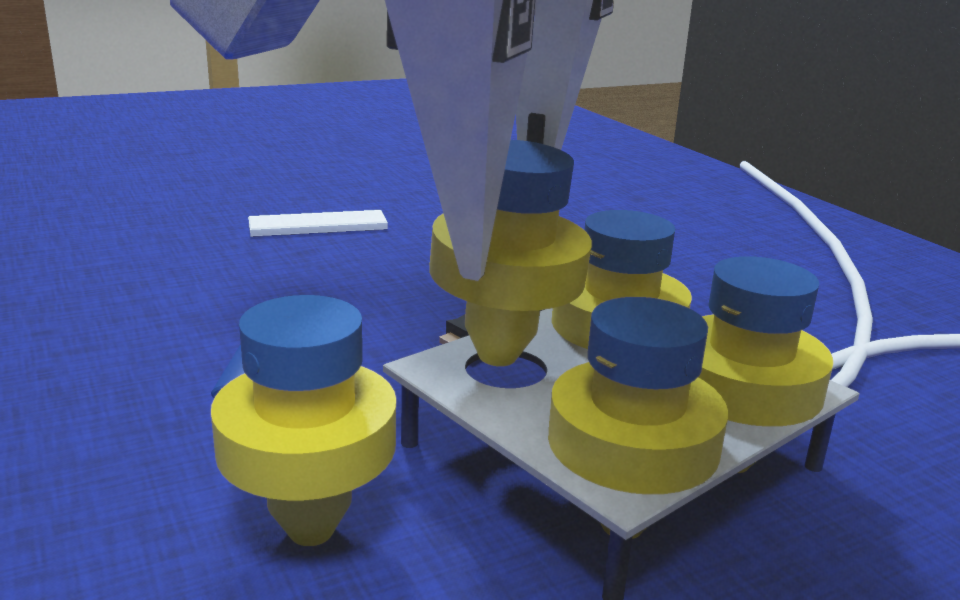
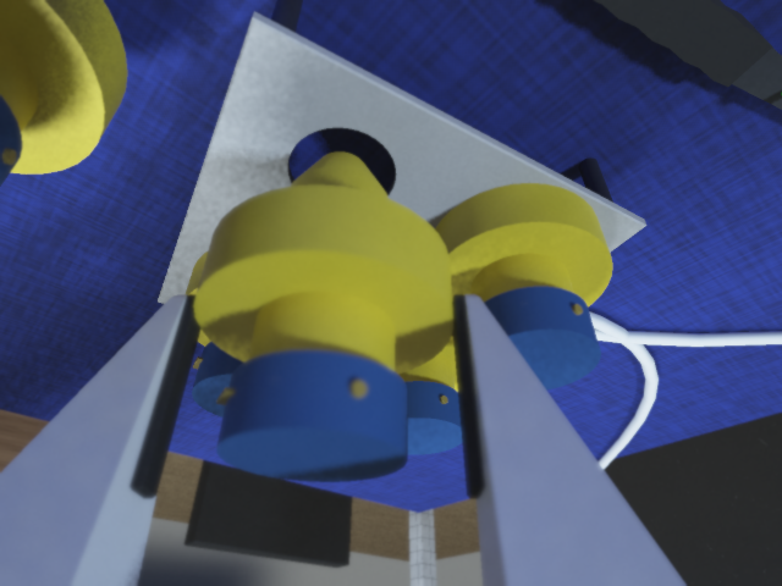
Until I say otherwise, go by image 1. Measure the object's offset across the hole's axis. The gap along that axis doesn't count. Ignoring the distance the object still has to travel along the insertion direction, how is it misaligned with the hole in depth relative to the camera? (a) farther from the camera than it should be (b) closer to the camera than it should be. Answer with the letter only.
a

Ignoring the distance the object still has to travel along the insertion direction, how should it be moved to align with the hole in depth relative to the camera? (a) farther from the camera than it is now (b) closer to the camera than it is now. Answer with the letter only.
b

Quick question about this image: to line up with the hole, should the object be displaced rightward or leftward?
It should be displaced rightward.

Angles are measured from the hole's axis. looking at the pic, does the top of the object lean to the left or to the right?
right

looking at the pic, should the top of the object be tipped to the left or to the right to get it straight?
left

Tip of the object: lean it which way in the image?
Right

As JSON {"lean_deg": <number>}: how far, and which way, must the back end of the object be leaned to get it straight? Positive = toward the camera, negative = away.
{"lean_deg": -1.9}

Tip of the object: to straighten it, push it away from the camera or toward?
Toward
